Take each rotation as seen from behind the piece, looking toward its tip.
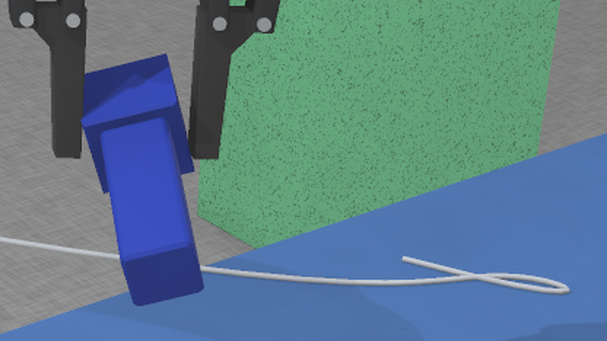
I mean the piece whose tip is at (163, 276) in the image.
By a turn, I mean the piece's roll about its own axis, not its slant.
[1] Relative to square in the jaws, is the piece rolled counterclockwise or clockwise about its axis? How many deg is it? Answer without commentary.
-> clockwise, 19°

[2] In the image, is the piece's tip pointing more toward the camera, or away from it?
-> toward

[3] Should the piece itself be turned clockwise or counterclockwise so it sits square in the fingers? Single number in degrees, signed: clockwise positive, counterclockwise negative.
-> -19
